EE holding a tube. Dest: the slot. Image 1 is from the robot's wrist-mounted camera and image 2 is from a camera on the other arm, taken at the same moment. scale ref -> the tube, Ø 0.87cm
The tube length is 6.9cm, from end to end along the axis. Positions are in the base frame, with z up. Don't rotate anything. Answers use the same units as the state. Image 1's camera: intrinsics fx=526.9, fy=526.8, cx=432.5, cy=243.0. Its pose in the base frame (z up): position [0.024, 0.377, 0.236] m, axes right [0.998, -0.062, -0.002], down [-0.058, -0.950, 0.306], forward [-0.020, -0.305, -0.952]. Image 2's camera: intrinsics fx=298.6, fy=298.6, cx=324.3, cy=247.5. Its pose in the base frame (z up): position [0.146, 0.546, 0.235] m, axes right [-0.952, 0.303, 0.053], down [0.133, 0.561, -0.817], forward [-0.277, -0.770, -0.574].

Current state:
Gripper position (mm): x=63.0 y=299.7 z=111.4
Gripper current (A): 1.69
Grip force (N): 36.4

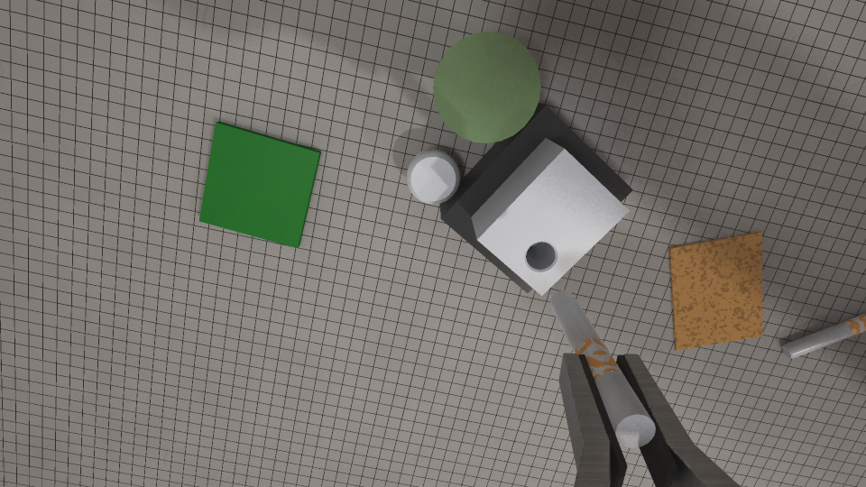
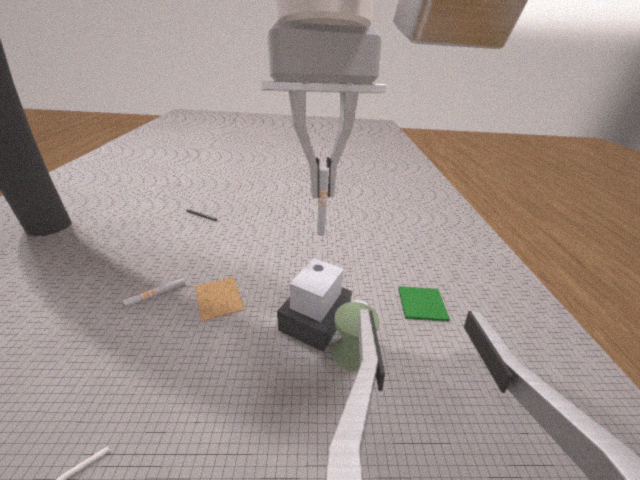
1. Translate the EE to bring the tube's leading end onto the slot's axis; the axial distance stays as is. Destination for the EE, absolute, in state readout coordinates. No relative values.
x=64.1 y=300.9 z=111.4
